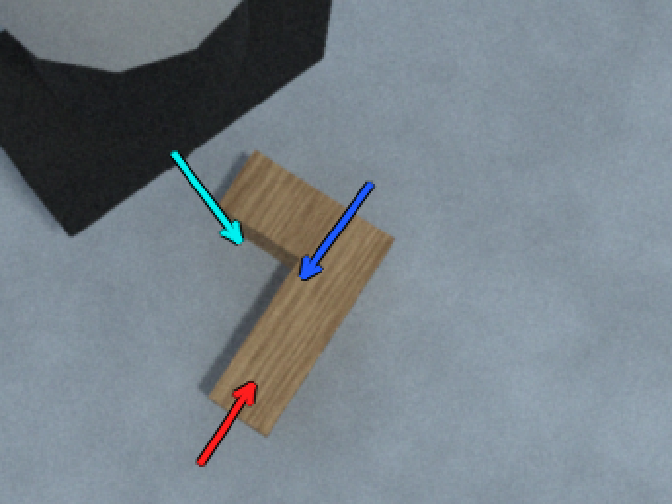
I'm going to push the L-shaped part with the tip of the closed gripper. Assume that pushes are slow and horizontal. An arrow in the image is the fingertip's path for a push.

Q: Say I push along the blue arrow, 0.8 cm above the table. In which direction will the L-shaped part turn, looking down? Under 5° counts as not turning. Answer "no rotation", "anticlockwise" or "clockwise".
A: no rotation
